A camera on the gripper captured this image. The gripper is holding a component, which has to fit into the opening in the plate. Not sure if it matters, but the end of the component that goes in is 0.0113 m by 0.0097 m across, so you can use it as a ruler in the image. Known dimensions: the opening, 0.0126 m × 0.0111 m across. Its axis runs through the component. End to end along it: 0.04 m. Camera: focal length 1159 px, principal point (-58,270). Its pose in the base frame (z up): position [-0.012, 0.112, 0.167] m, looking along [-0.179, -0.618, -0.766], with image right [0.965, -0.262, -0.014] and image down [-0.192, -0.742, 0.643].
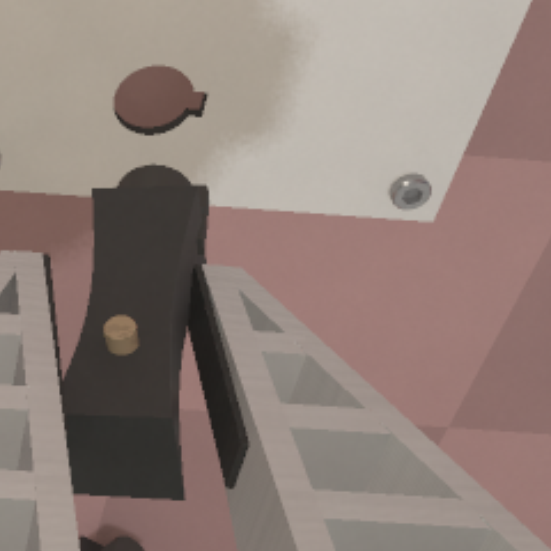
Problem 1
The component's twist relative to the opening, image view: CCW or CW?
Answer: CCW

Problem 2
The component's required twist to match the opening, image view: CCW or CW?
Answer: CW

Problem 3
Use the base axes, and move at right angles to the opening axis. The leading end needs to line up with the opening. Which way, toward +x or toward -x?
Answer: +x

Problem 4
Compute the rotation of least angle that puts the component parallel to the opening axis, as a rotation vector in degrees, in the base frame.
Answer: [-3, 13, 0]
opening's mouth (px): (153,101)
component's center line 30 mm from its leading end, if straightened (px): (192,364)
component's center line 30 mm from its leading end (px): (128,381)
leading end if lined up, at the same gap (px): (174,189)
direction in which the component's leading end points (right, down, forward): [0.22, -0.71, 0.67]
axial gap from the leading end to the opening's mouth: 20.5 mm
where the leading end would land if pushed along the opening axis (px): (137,104)

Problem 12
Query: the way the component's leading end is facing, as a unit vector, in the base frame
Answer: [0.23, 0.06, -0.97]

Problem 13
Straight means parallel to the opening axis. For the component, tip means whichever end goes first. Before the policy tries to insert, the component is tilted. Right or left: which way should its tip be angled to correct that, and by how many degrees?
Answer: Left, 13 degrees

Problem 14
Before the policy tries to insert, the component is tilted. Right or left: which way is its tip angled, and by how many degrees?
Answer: Right, 13 degrees

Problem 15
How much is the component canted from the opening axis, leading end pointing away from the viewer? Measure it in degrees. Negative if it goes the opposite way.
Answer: -3

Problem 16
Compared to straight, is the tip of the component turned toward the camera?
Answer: Yes
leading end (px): (156,193)

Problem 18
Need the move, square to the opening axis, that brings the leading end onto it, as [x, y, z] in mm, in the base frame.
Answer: [2.3, 0.0, 0.0]
